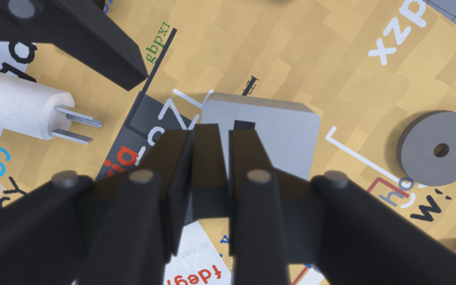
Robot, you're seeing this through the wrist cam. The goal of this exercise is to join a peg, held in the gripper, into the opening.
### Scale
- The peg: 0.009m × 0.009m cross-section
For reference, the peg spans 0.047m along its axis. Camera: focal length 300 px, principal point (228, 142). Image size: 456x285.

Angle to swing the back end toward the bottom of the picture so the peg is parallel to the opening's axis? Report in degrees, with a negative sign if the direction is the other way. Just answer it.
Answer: -6
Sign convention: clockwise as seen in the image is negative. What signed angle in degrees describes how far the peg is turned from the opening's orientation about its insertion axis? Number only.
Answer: 7
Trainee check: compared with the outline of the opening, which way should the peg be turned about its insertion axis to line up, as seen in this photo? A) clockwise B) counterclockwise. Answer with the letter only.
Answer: A
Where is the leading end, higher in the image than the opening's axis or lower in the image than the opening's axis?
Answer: Higher
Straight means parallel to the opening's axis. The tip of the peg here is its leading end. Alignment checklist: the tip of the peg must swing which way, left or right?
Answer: right
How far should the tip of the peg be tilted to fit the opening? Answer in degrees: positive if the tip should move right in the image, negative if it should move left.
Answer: +7°
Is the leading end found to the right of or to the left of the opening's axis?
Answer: Left
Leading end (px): (206, 134)
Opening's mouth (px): (243, 131)
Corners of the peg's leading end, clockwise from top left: (194, 123), (218, 123), (218, 145), (195, 145)
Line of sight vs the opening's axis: 14°
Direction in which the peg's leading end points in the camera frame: [-0.09, -0.38, 0.92]
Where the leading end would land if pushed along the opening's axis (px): (210, 124)
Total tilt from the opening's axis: 9°
